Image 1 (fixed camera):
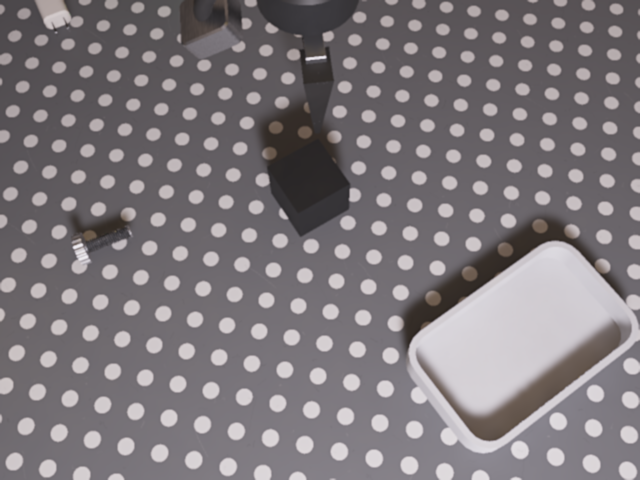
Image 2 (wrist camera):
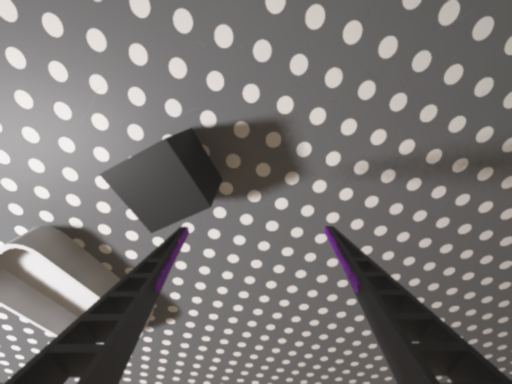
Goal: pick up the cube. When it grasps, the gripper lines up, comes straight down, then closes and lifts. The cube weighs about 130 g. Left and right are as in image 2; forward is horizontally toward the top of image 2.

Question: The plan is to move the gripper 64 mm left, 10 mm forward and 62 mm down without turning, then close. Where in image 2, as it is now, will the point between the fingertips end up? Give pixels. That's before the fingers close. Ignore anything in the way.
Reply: [180, 174]

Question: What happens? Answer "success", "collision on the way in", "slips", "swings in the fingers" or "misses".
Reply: success

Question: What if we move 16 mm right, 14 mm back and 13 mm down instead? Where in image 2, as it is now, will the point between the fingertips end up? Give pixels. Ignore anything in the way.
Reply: [280, 234]

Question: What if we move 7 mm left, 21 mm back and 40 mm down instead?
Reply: [247, 220]

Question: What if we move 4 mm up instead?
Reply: [256, 234]

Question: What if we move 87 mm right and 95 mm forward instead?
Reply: [498, 12]

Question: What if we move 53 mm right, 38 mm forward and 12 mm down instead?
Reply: [354, 158]

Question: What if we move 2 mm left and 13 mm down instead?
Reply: [253, 217]
